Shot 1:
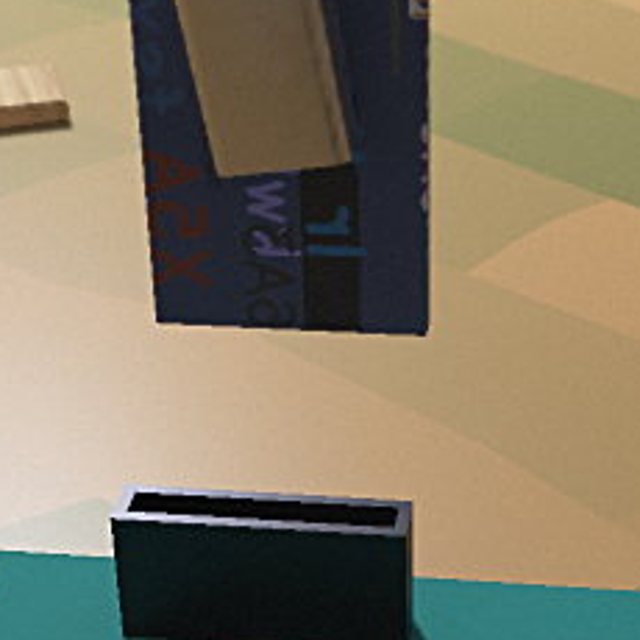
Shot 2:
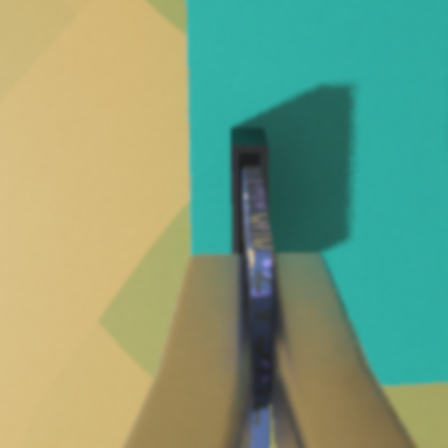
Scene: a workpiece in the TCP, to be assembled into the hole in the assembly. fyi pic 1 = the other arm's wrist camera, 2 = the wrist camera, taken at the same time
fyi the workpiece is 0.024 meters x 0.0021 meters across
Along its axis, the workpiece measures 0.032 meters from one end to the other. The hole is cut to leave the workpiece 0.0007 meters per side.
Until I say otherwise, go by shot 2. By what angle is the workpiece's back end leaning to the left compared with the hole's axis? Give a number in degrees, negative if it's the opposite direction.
0
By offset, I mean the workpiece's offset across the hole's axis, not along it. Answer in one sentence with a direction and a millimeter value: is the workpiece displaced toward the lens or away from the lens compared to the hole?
It is displaced 3.5 mm toward the lens.
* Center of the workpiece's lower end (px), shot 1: x=292, y=325
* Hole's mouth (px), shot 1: x=262, y=509
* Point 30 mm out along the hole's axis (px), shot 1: x=246, y=214
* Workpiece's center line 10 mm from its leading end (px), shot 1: x=288, y=220
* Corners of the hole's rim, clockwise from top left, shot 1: x=135, y=491, x=399, y=507, x=394, y=527, x=126, y=511
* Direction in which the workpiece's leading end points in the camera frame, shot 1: [0.01, 0.86, 0.51]
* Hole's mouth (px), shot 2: x=249, y=229
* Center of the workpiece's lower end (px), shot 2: x=251, y=251
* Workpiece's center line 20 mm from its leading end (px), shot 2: x=257, y=312
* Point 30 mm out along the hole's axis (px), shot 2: x=256, y=306
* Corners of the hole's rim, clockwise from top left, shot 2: x=238, y=152, x=260, y=152, x=260, y=301, x=239, y=301
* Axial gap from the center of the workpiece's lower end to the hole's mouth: 19.5 mm
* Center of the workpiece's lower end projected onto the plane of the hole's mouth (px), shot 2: x=248, y=208
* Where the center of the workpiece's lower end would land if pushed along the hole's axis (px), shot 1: x=299, y=510
